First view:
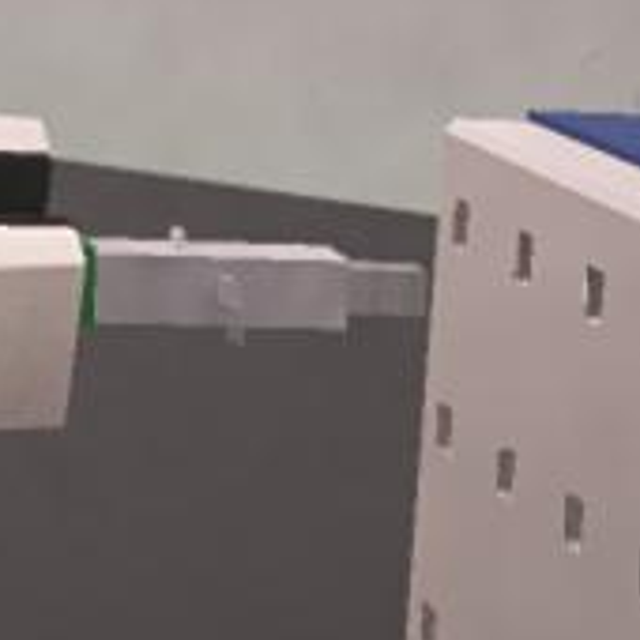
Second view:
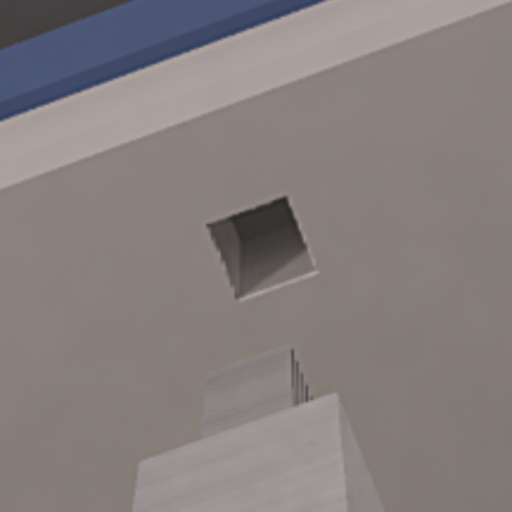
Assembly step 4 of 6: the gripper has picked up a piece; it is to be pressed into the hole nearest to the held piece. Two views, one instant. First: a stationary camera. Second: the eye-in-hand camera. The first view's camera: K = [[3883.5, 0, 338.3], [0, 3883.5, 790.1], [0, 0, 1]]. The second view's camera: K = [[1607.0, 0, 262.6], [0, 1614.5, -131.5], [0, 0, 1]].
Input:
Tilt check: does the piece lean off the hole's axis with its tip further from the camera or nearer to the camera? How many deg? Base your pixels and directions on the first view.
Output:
0 degrees
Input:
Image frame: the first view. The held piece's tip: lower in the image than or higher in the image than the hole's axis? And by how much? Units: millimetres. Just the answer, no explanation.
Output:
0 mm
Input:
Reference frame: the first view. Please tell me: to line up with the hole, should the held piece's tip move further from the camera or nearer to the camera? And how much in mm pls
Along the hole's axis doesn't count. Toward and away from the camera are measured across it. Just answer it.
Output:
0 mm
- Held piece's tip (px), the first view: (420, 289)
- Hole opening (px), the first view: (593, 295)
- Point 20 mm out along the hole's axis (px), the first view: (390, 289)
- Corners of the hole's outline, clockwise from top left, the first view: (588, 265), (604, 274), (599, 324), (583, 315)
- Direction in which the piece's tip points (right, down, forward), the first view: [0.97, -0.01, 0.26]
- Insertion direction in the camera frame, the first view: [0.97, 0.00, 0.26]
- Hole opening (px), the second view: (262, 248)
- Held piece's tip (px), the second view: (264, 395)
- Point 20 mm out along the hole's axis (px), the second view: (262, 427)
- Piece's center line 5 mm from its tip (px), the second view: (264, 452)
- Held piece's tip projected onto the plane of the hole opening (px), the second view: (264, 248)
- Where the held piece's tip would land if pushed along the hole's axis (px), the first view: (594, 295)
